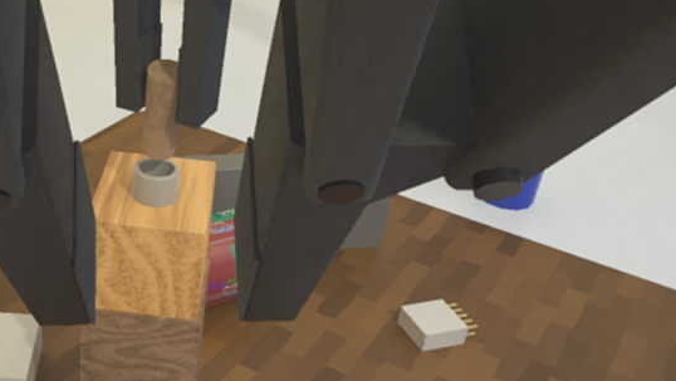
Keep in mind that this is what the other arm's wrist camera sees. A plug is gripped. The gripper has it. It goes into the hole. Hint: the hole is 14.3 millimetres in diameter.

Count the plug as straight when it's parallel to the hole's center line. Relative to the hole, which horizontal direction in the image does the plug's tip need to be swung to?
Right

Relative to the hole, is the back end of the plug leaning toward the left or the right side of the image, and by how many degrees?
Toward the right side, 3 degrees

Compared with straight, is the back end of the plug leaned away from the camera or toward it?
Toward the camera

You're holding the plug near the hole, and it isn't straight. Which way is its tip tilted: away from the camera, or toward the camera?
away
